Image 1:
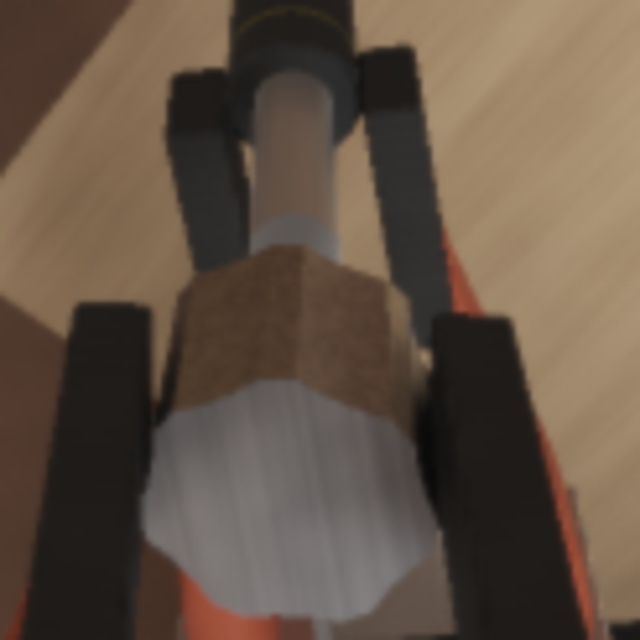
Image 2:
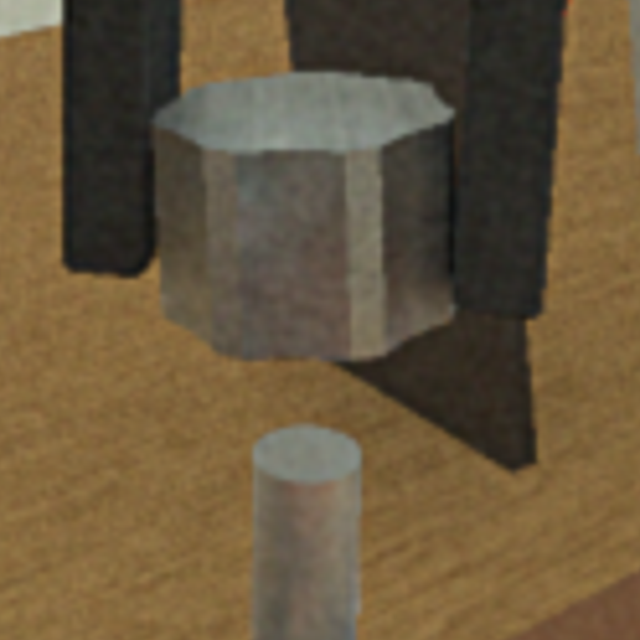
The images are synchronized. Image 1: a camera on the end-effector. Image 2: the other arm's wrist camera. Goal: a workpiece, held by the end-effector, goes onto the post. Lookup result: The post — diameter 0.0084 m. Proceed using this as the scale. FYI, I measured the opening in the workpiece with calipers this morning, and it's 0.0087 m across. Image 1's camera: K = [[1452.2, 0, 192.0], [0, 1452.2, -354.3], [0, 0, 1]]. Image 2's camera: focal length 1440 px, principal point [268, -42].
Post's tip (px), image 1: [294, 253]
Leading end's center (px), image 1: [295, 355]
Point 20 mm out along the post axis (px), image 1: [296, 426]
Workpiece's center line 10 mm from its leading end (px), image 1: [289, 451]
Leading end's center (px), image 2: [309, 301]
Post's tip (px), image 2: [307, 453]
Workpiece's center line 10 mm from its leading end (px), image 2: [304, 173]
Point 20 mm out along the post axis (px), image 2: [311, 205]
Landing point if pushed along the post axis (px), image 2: [306, 453]
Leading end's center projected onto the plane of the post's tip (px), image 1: [293, 254]
